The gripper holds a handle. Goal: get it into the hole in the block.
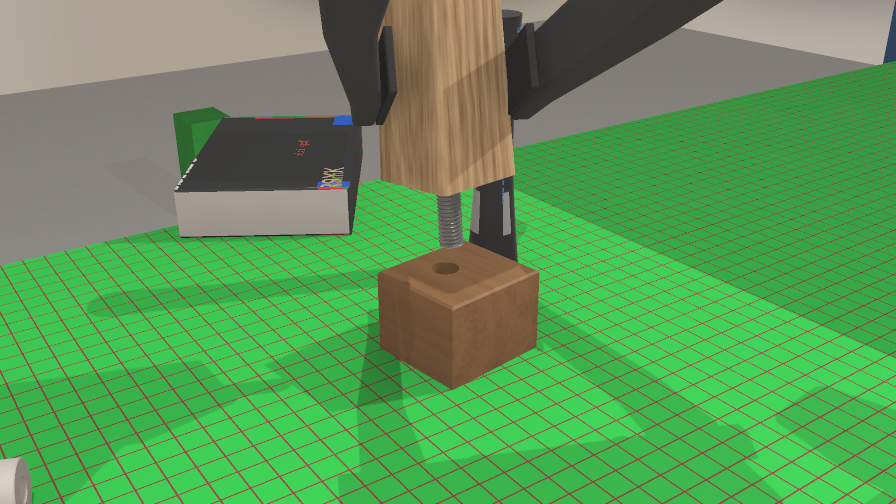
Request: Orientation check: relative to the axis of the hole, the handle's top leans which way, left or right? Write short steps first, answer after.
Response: Tip at (451, 244)
50 mm back along its center line: (442, 88)
If it were straight, that would be at (451, 91)
The difference has a component of 8.3 px left
At about 3.34 px/mm, that's 8.3 / 3.34 = 2.5 mm
Its top leans asin(2.5 / 50) = 3° that way, so its tip points right
Final answer: left

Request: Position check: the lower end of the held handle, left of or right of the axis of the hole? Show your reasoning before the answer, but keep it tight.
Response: Tip at (451, 244), hole at (445, 268)
Gap along the axis ≈ 12.5 mm
Pushed straight in, it lands at (451, 279)
Its miss has a component of 6.3 px right
Scale that way ≈ 3.02 px/mm
Offset = 6.3 / 3.02 = 2.1 mm
Final answer: right

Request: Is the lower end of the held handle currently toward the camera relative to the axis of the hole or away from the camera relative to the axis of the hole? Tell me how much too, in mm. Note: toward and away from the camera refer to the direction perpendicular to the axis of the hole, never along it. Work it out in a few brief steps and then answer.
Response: Tip at (451, 244), hole at (445, 268)
Gap along the axis ≈ 12.5 mm
Pushed straight in, it lands at (451, 279)
Its miss has a component of 11.7 px toward the camera
Scale that way ≈ 1.3 px/mm
Offset = 11.7 / 1.3 = 9.0 mm
Final answer: toward, 9.0 mm

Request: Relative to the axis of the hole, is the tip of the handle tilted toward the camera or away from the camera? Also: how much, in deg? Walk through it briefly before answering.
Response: If it were straight, the handle would be seen about 66° from end-on
It's seen about 70° from end-on
Its top leans 70 - 66 = 4° away from the camera, so its tip points toward the camera
Final answer: toward, 4°

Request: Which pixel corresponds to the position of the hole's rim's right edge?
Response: (459, 268)

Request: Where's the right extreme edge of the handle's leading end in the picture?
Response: (463, 244)

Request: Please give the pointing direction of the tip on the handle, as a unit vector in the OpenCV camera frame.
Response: [0.05, 0.93, 0.35]

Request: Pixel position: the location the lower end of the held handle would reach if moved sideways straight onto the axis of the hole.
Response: (444, 233)
